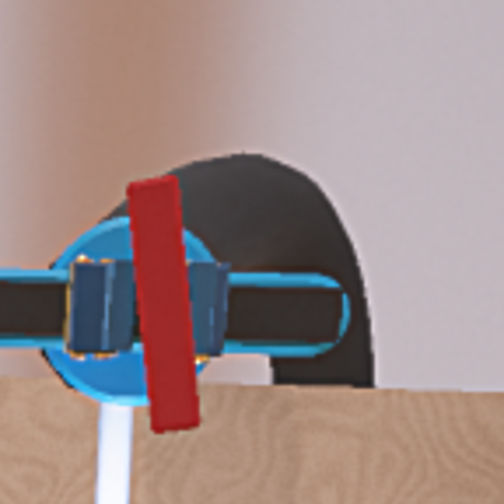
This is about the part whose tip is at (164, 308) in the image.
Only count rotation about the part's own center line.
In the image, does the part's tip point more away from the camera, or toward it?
Toward

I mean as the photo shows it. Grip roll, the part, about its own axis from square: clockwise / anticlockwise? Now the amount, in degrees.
Anticlockwise, 10.4 deg
